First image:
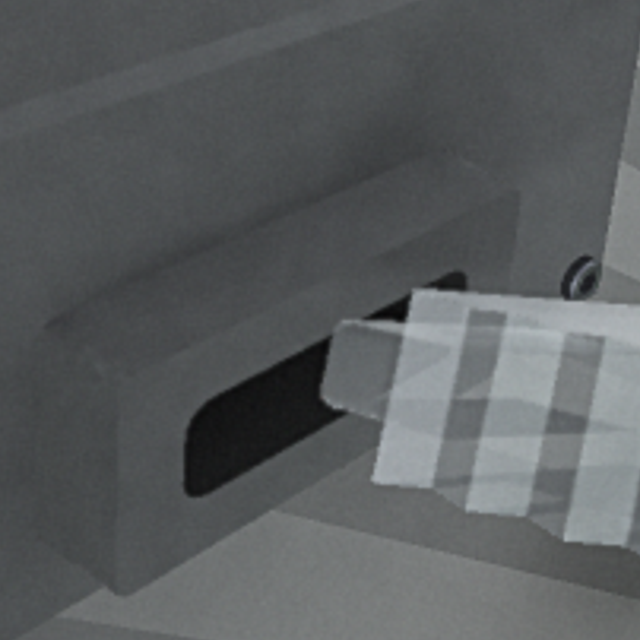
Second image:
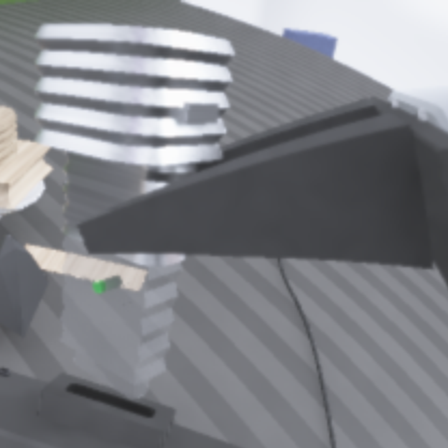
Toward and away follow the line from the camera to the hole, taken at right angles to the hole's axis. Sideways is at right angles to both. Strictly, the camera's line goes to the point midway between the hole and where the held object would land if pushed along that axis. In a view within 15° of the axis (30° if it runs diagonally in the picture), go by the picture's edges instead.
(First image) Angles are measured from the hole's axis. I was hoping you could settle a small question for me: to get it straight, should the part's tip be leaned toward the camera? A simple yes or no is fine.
Yes

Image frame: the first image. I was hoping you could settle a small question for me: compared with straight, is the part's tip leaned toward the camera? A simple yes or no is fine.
No

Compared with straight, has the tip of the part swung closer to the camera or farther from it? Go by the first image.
farther

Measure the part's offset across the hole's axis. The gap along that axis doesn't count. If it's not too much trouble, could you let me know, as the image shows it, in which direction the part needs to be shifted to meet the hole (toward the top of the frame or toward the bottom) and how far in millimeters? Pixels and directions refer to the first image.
Toward the bottom of the frame, 5.0 mm

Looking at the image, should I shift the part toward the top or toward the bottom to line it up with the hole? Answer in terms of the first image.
Shift it toward the bottom of the image.

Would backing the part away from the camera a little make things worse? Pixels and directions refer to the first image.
No

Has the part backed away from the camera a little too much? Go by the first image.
No

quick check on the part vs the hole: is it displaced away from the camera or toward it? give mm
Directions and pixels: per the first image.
toward the camera, 3.7 mm

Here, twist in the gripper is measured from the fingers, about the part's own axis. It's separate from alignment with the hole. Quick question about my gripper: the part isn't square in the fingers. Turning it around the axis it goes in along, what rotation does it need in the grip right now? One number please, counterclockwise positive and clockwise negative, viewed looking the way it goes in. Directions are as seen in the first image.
27°

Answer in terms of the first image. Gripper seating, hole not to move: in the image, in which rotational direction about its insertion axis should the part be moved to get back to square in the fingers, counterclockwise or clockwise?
Counterclockwise

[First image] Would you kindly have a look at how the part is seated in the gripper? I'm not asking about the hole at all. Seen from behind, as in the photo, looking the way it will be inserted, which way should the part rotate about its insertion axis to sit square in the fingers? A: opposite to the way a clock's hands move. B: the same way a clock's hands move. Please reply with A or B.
A

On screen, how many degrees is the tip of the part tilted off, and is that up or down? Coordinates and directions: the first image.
13°, down

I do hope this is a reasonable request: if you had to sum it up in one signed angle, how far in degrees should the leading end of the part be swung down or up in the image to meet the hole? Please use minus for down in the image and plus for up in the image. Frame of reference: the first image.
+13°

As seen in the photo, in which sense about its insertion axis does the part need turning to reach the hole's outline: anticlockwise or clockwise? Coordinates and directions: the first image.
anticlockwise
